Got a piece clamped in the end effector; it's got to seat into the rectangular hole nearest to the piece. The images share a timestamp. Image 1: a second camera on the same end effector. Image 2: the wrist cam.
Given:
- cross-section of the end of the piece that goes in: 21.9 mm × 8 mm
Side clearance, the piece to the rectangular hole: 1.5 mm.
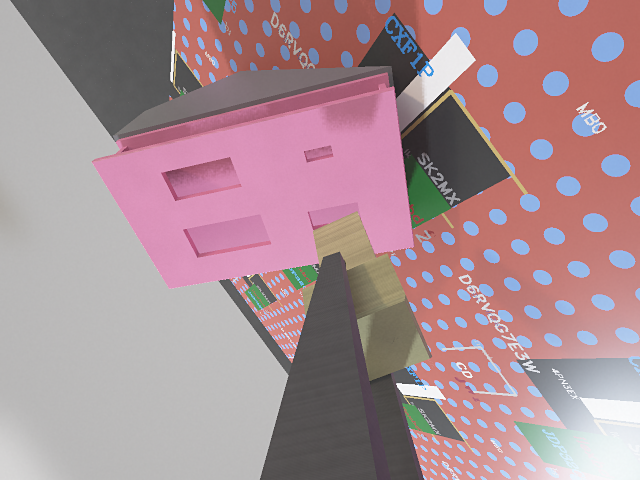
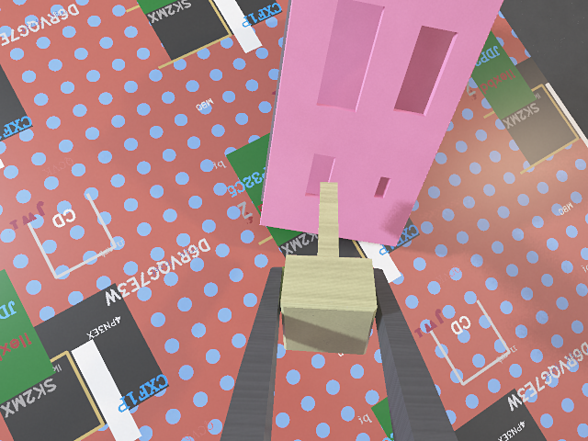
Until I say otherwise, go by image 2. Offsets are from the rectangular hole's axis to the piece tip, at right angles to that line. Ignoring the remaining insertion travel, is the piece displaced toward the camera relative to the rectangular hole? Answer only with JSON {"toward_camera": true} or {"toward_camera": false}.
{"toward_camera": false}
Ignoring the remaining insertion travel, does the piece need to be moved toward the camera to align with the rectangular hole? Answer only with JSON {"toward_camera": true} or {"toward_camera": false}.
{"toward_camera": true}
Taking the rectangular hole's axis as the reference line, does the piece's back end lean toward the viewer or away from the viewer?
Away
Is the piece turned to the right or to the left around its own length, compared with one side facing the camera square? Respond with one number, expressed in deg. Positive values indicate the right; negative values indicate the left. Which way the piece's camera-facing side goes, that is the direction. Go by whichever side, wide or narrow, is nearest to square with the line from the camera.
2
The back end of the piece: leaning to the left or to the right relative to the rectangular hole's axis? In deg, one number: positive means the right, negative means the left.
-3
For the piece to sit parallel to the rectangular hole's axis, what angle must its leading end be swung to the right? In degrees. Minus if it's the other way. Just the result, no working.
-3
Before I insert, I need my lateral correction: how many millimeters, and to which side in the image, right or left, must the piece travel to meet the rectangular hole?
3 mm, left
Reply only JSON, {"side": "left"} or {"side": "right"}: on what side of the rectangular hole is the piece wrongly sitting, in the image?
{"side": "right"}
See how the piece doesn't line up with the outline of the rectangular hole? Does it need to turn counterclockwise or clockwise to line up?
clockwise
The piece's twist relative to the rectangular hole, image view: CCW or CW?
CCW
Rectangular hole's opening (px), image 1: (334, 216)
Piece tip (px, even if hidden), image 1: (337, 226)
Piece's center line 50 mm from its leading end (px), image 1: (359, 300)
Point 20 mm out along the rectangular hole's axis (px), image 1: (334, 239)
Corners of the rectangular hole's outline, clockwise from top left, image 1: (307, 211), (357, 202), (361, 221), (313, 230)
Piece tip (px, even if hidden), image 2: (327, 199)
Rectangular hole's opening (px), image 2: (319, 177)
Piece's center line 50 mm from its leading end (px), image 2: (326, 281)
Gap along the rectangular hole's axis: 16 mm
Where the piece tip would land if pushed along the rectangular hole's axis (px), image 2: (326, 182)
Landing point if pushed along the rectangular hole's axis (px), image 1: (337, 208)
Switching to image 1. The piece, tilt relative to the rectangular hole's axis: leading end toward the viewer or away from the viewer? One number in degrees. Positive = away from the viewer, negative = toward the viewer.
1
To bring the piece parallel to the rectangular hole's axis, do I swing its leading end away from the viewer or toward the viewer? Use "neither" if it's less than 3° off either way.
neither
